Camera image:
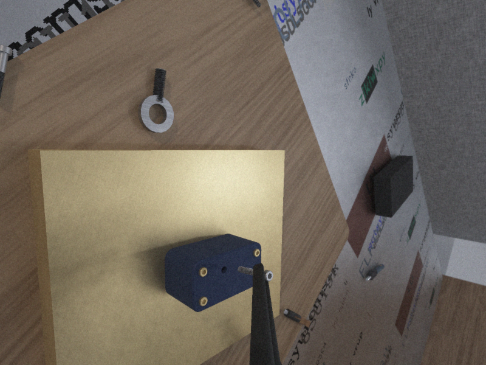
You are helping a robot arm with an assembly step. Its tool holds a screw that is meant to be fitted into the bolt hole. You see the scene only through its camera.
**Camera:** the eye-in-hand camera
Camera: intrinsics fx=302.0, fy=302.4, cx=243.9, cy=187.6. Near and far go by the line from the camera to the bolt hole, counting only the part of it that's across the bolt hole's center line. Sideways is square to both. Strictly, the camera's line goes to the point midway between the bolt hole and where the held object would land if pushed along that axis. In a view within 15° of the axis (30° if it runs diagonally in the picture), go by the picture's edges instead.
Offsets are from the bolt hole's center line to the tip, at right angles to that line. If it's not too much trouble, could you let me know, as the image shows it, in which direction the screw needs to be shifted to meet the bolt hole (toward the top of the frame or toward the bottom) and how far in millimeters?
Toward the bottom of the frame, 3.3 mm
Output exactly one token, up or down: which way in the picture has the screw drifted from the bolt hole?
up
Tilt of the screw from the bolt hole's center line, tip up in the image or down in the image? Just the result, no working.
Down
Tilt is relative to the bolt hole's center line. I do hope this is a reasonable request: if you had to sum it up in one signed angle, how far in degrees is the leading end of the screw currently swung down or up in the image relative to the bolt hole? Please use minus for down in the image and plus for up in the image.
-6°
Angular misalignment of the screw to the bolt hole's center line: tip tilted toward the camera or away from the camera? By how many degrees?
Away, 9 degrees
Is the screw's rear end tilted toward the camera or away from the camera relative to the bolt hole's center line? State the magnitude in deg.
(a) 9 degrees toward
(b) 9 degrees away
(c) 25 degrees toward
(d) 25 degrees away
a
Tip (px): [239, 269]
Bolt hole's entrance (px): [224, 269]
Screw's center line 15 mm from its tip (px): [261, 274]
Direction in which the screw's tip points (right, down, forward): [-0.65, 0.06, 0.76]
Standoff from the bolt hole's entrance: 8.7 mm
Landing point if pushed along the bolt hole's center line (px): [228, 264]
